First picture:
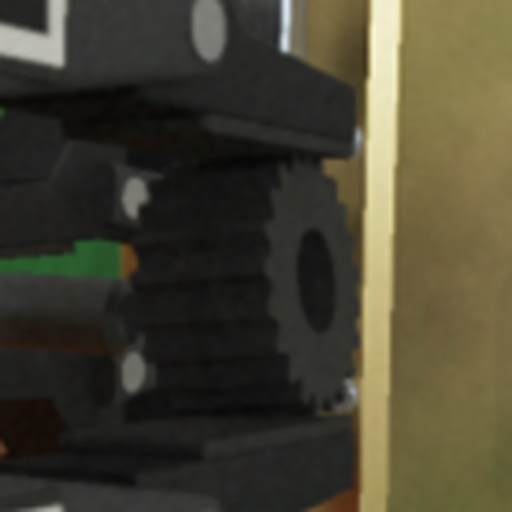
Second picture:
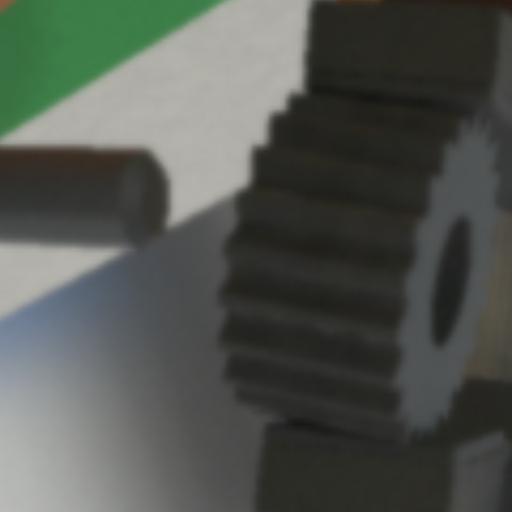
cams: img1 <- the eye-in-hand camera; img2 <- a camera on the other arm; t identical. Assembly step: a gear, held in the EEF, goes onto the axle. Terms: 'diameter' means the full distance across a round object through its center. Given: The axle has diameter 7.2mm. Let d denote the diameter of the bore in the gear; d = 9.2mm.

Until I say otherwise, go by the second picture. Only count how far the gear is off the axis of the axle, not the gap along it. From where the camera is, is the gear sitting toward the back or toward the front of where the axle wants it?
back
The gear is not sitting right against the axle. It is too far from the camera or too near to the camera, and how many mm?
Too far from the camera, by 4.1 mm.
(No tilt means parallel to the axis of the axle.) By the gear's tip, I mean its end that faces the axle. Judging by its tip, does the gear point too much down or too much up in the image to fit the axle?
up
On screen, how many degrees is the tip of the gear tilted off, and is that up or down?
8°, up
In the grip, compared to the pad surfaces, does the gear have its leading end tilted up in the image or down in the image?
up
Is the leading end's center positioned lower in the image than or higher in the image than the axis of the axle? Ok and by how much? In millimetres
lower, 3.0 mm
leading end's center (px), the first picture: [189, 292]
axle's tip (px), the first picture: [130, 317]
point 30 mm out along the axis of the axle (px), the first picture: [441, 337]
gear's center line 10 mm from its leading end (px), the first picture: [293, 283]
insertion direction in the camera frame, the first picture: [-0.97, -0.05, 0.22]
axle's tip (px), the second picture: [156, 199]
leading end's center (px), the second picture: [284, 248]
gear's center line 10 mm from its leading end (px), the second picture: [421, 275]
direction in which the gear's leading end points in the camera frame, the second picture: [-0.87, -0.16, 0.46]
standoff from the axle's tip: 8.0 mm
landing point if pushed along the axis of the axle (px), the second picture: [178, 244]
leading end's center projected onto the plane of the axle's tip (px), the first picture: [110, 288]
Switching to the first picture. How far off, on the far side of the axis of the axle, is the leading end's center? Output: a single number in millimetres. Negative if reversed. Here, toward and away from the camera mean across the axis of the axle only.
-4.3
